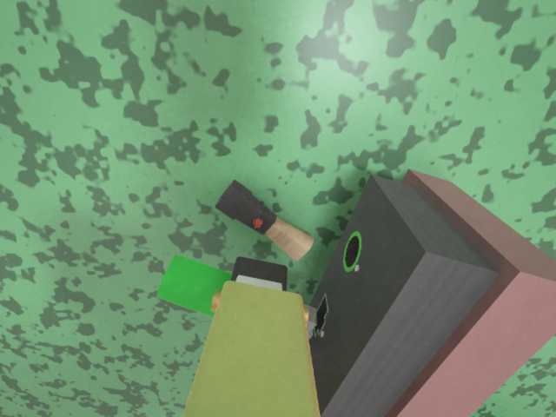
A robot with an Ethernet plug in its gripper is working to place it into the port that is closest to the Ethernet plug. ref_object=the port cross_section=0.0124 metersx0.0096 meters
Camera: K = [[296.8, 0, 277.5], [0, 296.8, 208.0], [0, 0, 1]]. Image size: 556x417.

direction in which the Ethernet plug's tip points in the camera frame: [0.91, 0.38, 0.15]
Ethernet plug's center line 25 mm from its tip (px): (245, 302)
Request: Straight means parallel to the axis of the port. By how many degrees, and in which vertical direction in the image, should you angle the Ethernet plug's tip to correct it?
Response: 5° up
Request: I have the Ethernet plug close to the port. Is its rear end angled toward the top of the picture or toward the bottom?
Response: Top
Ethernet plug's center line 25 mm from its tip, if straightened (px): (242, 309)
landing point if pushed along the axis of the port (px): (317, 327)
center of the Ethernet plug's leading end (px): (309, 325)
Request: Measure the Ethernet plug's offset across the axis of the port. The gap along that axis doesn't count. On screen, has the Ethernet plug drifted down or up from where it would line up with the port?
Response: Down
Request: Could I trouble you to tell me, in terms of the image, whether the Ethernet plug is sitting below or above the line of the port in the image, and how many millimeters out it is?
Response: Below, 5 mm
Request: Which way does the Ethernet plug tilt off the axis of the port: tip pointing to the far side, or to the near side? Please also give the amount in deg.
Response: far side, 5°
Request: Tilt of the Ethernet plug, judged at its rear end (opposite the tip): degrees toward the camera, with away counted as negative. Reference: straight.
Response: 5°
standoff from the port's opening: 3 mm
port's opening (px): (320, 314)
